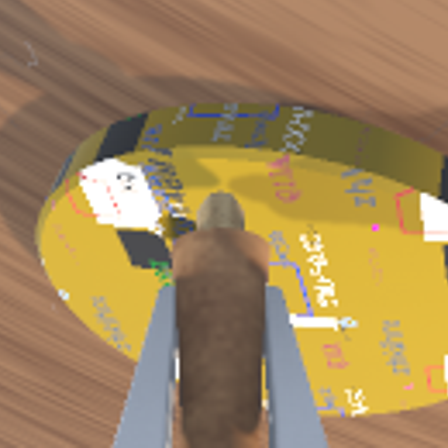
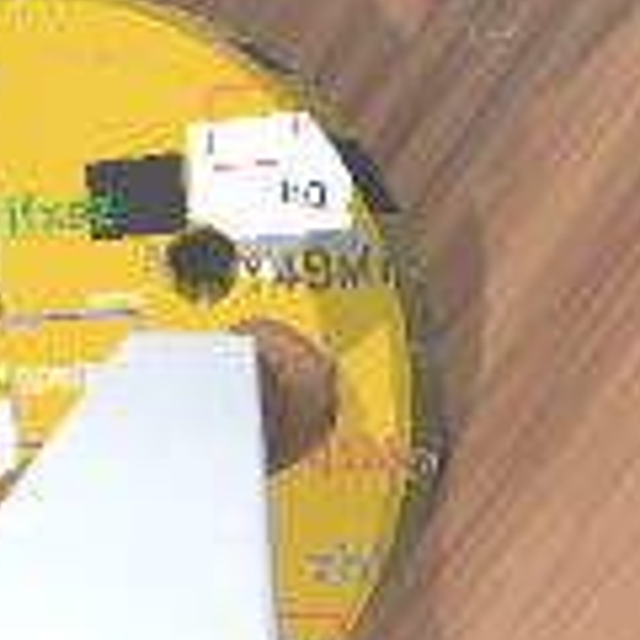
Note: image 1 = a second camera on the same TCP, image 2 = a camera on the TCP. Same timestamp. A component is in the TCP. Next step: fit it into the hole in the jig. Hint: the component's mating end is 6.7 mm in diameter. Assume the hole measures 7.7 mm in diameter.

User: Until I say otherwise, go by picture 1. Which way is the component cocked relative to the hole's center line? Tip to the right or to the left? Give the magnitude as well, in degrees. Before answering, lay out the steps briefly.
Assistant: Tip at (220, 199)
30 mm back along its center line: (220, 391)
If it were straight, that would be at (162, 375)
The difference has a component of 60.9 px to the right
At about 8.07 px/mm, that's 60.9 / 8.07 = 7.5 mm
Its back end leans asin(7.5 / 30) = 14° that way, so its tip points to the left
Answer: Left, 14°
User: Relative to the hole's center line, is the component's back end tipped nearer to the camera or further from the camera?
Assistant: Further
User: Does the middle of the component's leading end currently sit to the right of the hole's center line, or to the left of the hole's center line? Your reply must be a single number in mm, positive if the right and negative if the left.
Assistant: 4.3
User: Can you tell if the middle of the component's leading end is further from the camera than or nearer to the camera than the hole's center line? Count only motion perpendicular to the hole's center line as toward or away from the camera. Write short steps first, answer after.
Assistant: Picture 1: tip at (220, 199), hole at (178, 230)
Picture 2: tip at (319, 362), hole at (201, 263)
Let g be the gap along the axis, d the offset away from picture 1's camera, and s the offset to the right in picture 1
s ≈ 4.3 mm
In picture 1 it looks -6.2 mm out along the axis: 0.84 g + 0.54 d - 0.01 s = -6.2
In picture 2 it looks -10.1 mm out along the axis: 0.45 g + 0.83 d + 0.34 s = -10.1
Solving: g = 2.5 mm, d = -15.3 mm
Answer: Nearer
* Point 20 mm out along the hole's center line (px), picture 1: (141, 335)
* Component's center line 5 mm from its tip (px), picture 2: (291, 379)
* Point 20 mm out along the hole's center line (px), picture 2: (96, 270)
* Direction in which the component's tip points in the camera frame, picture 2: [0.48, -0.20, 0.85]
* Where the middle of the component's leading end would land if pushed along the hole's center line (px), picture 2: (330, 360)
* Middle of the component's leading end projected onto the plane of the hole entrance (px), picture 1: (224, 185)
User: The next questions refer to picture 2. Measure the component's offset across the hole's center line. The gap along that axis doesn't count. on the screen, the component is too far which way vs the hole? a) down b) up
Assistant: a
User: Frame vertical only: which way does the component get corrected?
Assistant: Toward the top
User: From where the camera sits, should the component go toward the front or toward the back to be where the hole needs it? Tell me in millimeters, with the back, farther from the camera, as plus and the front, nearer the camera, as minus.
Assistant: +11.9 mm
